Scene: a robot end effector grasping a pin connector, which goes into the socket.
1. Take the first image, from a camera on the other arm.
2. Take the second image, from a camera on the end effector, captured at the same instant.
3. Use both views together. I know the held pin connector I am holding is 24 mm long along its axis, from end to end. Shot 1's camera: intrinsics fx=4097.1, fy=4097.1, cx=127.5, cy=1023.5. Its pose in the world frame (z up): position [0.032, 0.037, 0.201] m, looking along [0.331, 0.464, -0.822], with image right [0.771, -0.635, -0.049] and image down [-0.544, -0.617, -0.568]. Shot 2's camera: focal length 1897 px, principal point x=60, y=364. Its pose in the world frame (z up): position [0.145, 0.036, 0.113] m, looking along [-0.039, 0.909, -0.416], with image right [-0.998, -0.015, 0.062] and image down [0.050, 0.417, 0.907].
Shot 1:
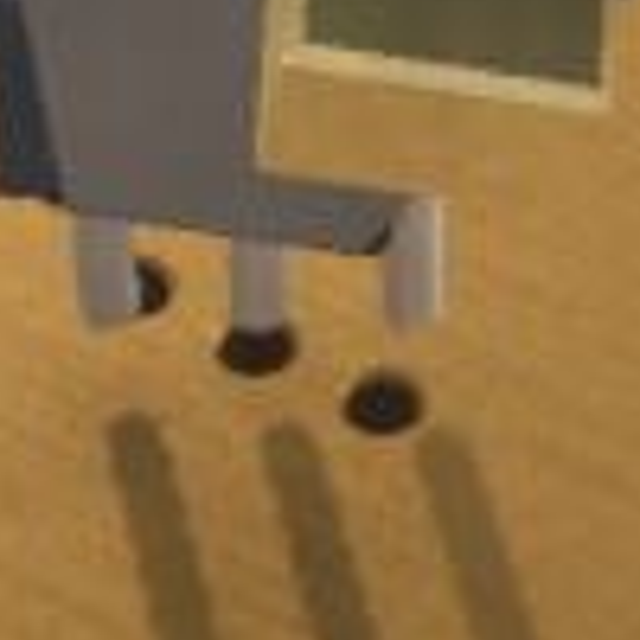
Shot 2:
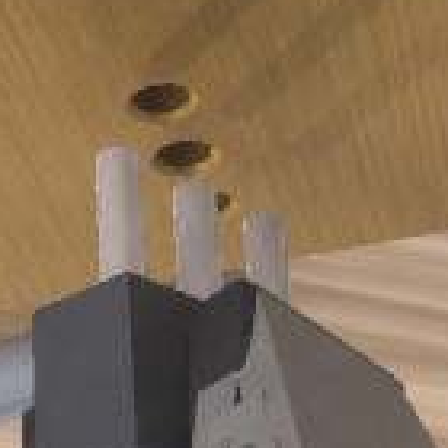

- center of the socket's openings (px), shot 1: x=255, y=342
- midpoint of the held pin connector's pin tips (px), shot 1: x=259, y=310
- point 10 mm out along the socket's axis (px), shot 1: x=250, y=205
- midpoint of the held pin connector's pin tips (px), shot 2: x=193, y=190
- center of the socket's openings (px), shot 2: x=185, y=158
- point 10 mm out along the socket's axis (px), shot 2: x=197, y=279
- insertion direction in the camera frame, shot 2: [-0.06, -0.91, 0.42]
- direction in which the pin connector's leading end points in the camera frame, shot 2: [-0.04, -0.93, 0.36]
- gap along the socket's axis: 0.0032 m
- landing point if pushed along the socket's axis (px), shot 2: x=189, y=153
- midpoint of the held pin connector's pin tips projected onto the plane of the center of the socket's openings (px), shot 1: x=260, y=353

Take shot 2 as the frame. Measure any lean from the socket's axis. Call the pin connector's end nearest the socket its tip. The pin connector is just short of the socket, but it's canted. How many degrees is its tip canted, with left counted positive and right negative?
-2°

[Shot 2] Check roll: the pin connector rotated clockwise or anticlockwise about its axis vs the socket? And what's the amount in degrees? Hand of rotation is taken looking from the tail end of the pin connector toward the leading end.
anticlockwise, 30 degrees

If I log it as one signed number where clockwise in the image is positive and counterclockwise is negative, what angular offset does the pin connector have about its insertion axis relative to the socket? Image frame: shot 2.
-30°

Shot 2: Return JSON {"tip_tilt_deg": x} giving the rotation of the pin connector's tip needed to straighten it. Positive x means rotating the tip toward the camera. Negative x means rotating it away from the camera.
{"tip_tilt_deg": -3}

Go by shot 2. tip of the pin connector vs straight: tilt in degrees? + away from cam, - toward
-3°

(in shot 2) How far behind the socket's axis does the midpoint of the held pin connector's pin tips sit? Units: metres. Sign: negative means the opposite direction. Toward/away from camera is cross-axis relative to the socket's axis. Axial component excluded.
-0.0007

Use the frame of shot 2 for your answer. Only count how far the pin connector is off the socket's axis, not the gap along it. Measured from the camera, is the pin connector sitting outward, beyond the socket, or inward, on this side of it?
Inward
